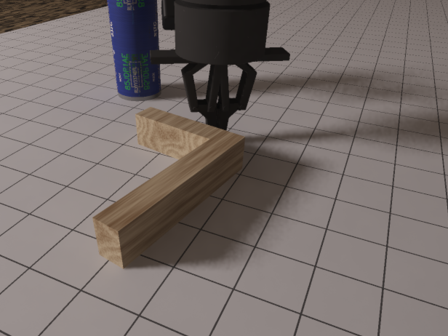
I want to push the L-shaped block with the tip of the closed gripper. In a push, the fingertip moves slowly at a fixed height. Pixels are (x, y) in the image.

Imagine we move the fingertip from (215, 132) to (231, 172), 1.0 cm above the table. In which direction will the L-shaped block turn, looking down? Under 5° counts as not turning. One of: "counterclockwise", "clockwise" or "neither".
clockwise

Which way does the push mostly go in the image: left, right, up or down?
down
